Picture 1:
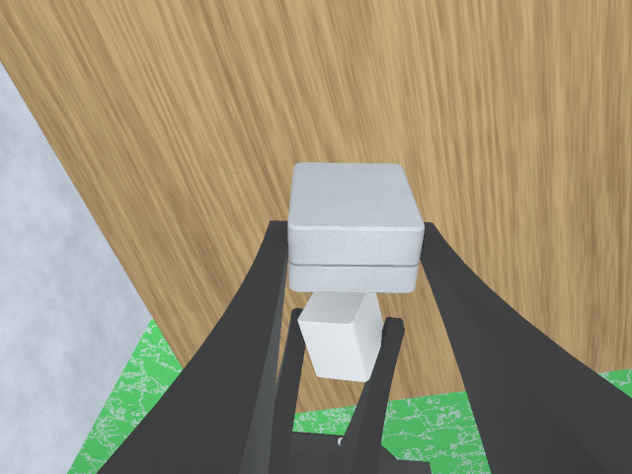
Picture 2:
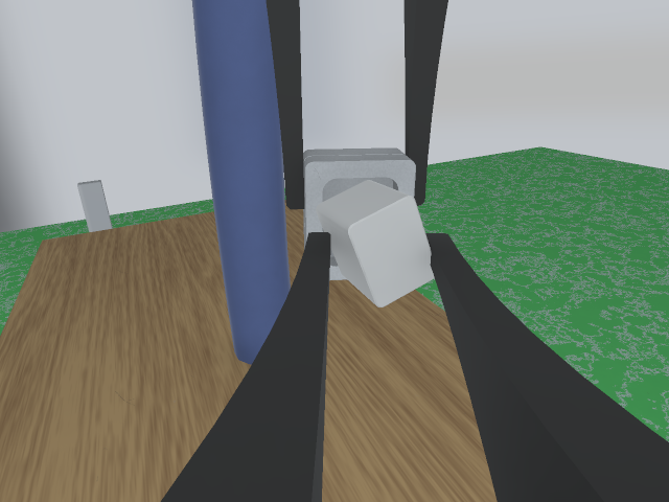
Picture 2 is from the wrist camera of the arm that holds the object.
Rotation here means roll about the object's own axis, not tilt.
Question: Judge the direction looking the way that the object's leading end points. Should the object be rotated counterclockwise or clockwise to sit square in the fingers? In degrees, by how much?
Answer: Clockwise, 22°
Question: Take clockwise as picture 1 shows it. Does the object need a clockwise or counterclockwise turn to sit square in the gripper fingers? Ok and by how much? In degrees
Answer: Counterclockwise, 22°
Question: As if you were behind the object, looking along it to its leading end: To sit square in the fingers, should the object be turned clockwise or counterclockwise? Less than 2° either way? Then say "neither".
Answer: Clockwise
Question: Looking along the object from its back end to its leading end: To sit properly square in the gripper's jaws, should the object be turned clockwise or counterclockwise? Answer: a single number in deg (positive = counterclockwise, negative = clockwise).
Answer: -22
